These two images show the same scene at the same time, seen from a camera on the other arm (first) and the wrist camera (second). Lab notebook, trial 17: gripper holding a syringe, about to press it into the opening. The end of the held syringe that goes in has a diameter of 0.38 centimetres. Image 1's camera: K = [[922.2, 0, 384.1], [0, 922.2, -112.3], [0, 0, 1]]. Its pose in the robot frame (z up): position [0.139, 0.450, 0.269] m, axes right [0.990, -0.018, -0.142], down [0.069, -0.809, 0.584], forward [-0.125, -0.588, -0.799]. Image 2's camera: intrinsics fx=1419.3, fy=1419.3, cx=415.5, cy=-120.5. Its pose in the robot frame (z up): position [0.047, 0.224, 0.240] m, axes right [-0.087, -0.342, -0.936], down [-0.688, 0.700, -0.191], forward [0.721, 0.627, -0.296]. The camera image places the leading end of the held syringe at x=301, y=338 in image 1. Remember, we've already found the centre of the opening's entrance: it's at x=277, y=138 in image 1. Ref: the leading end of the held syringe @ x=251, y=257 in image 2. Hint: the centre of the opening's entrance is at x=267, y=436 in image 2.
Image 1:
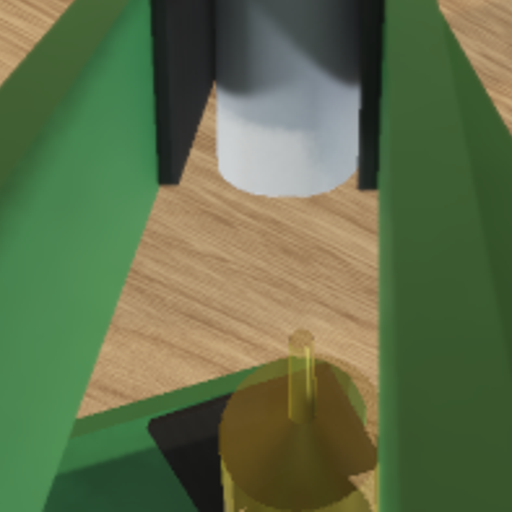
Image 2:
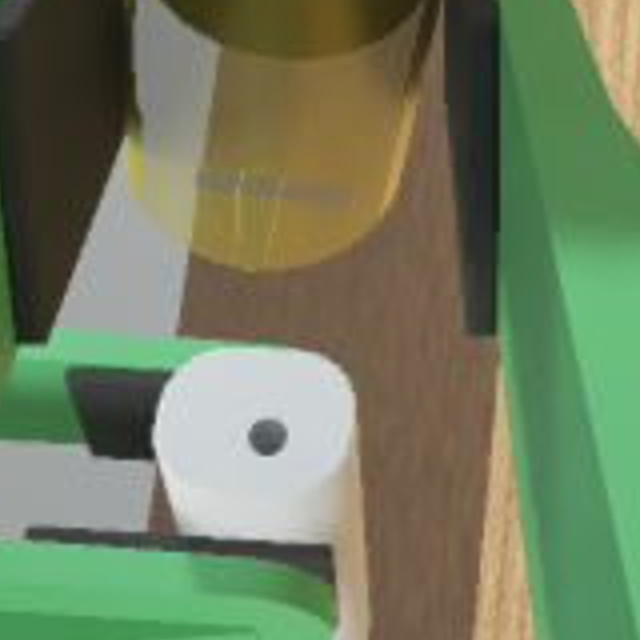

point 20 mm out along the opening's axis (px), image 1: x=277, y=279
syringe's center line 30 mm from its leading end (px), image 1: x=305, y=488
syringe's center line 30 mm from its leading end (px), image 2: x=277, y=43
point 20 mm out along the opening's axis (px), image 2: x=252, y=339
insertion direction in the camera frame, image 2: [0.00, 0.72, 0.69]
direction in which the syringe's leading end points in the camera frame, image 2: [-0.14, 0.72, 0.68]
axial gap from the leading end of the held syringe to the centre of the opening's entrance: 29.2 mm
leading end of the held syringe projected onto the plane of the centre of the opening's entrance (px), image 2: x=274, y=408
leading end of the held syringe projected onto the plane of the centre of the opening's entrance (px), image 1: x=302, y=138

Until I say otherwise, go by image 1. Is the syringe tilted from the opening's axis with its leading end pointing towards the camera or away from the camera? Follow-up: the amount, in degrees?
towards, 8.2°

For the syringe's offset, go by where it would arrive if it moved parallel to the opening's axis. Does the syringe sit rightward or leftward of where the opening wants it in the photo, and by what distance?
Rightward, 3.1 mm

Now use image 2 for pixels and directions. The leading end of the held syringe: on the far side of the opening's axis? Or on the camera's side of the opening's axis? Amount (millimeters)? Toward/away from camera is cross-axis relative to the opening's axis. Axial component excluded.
far side, 2.9 mm

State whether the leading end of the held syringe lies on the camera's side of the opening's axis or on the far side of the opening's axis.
far side
